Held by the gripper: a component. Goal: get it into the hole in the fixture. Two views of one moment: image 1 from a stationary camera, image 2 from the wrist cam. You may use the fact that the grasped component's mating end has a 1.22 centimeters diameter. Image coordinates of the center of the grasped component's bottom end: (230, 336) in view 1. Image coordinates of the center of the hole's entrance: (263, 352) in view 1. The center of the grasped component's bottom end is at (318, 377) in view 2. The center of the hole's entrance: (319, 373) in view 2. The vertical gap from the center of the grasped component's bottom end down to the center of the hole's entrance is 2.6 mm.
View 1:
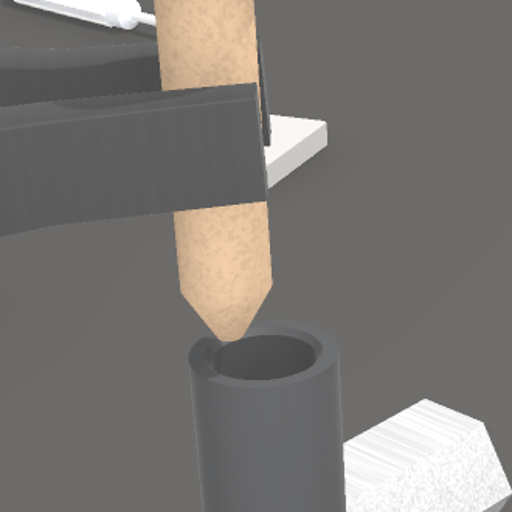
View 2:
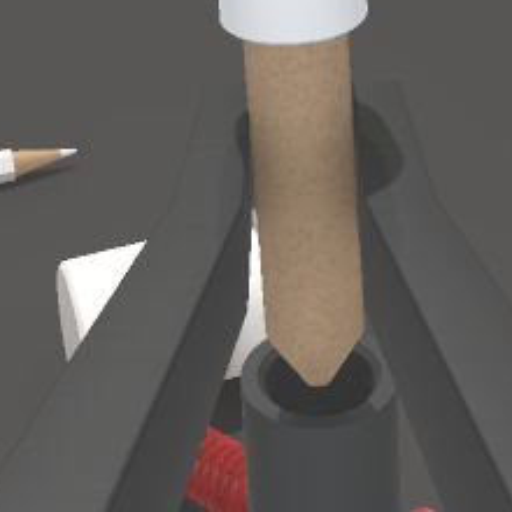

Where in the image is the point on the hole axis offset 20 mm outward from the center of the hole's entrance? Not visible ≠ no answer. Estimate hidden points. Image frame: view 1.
(253, 214)
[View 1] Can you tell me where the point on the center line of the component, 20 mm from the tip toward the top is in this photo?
(219, 195)
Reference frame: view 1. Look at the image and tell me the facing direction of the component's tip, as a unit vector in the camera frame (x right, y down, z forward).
[0.06, 0.88, 0.47]
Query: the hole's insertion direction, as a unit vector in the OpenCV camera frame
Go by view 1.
[0.06, 0.87, 0.48]
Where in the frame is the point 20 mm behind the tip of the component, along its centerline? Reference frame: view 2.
(308, 233)
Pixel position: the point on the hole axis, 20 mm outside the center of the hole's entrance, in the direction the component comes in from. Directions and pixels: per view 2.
(312, 233)
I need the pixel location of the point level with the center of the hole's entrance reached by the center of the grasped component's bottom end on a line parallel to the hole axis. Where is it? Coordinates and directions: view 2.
(319, 395)
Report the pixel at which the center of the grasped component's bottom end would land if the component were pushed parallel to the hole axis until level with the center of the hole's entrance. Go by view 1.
(231, 353)
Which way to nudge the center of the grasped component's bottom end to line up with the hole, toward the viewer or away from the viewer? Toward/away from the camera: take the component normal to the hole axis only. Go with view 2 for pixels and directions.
away
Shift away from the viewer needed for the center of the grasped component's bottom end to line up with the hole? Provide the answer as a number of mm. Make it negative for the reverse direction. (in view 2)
4.3
